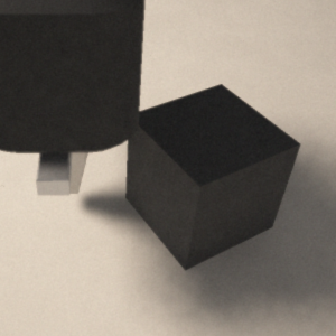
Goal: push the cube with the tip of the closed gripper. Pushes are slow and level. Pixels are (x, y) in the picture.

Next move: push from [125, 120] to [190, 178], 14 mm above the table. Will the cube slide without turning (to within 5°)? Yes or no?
Yes
